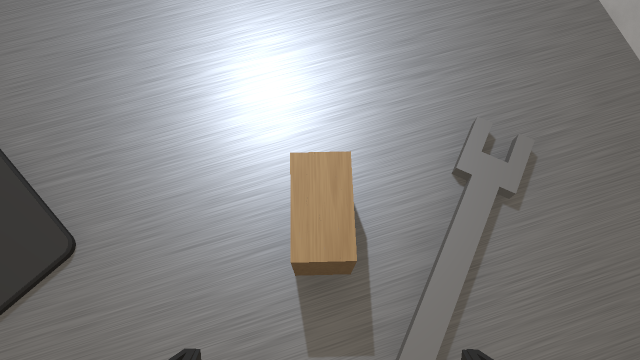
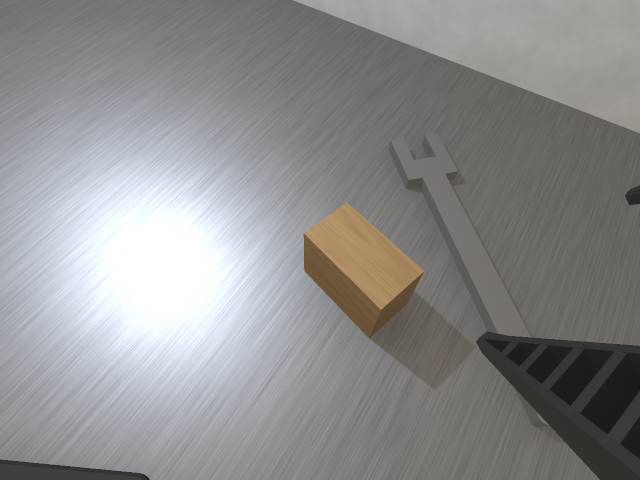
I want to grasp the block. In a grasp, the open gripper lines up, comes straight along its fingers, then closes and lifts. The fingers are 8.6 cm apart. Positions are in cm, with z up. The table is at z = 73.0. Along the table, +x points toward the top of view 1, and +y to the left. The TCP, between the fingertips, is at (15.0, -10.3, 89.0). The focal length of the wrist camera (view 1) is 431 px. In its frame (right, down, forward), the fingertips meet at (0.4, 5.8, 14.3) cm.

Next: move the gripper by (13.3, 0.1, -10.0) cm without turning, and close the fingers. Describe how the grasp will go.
The fingers miss it, and close on air.

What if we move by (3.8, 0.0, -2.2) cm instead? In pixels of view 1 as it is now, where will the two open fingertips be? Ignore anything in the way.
(223, 252) and (433, 253)

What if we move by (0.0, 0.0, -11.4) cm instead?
(251, 348) and (400, 349)

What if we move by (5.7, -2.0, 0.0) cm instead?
(268, 192) and (496, 193)
